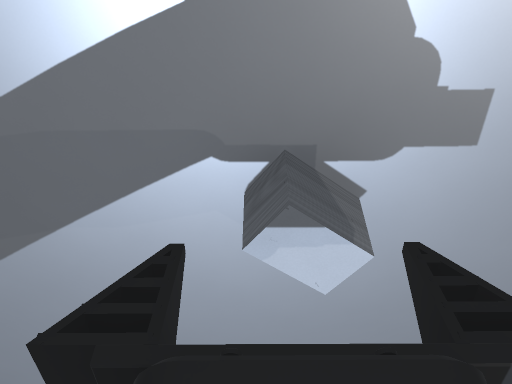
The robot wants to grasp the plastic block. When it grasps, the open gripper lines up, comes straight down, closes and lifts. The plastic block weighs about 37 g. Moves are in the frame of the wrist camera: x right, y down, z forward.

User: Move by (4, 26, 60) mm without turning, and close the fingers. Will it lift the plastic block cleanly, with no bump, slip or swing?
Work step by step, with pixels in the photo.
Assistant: Open fingertips: (213, 291) and (370, 290)
Their height above the table: 25 mm
Way in: clear.
Between the pads: nothing. They close 8 mm to the side of it.
Answer: No.

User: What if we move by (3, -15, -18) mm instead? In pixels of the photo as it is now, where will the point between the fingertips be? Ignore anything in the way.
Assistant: (310, 202)

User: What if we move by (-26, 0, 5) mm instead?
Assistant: (212, 246)
